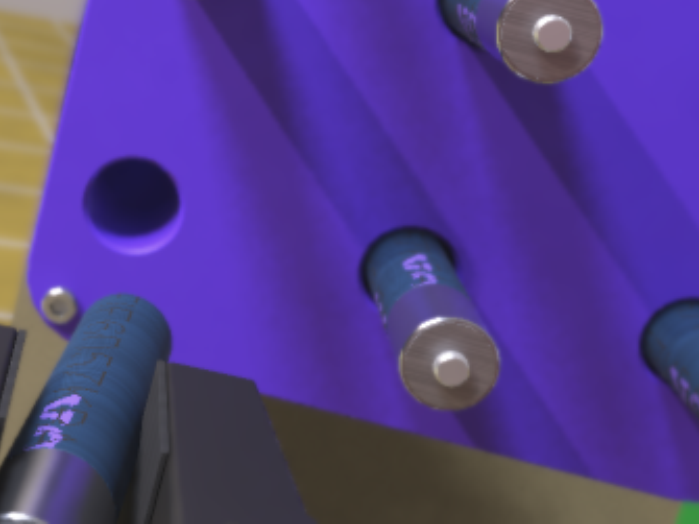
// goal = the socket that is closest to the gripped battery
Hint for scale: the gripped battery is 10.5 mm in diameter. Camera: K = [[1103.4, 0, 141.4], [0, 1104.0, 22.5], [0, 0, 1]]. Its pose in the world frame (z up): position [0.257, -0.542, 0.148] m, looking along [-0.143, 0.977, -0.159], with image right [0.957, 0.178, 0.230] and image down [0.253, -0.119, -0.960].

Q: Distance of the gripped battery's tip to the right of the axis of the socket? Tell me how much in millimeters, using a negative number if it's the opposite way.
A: 2.7

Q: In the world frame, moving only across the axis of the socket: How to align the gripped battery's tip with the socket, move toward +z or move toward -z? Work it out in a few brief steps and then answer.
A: Move to the right ≈ -2.7 mm, along [0.99, 0.11, 0.01]
Move away from the viewer ≈ -7.1 mm, along [0.01, 0.00, -1.00]
z: -2.7 × 0.01 + -7.1 × -1.0 = 7.1 mm
Final answer: +z

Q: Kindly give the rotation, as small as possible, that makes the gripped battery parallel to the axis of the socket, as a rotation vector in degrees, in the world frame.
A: [0, 0, 5]

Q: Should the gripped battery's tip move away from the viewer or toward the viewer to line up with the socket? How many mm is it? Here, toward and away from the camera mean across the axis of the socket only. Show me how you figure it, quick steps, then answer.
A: Leading end at [125, 338], socket at [133, 205]
Gap along the axis ≈ 23.7 mm
Pushed straight in, it lands at [141, 260]
Its miss has a component of 51.9 px away from the viewer
Scale that way ≈ 7.34 px/mm
Offset = 51.9 / 7.34 = 7.1 mm
Final answer: toward, 7.1 mm

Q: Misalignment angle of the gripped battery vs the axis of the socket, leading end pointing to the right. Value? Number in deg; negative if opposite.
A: 5

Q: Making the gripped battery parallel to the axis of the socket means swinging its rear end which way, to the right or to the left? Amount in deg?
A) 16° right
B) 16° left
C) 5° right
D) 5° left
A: C

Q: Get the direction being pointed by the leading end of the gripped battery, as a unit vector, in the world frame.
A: [-0.02, 1.00, 0.00]

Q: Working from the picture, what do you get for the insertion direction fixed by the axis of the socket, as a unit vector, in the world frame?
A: [-0.11, 0.99, 0.00]

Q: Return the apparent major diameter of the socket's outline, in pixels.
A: 94 px

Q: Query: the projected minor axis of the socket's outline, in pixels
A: 89 px

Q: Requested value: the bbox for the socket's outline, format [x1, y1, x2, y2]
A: [87, 160, 179, 249]

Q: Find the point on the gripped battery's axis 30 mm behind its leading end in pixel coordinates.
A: [63, 482]

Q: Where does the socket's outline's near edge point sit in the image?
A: [143, 161]

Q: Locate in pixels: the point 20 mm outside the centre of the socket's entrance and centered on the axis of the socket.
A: [118, 260]

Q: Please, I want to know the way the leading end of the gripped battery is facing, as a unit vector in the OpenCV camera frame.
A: [0.16, -0.12, 0.98]

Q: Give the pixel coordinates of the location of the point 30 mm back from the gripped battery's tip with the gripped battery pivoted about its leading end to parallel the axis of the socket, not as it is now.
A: [93, 492]
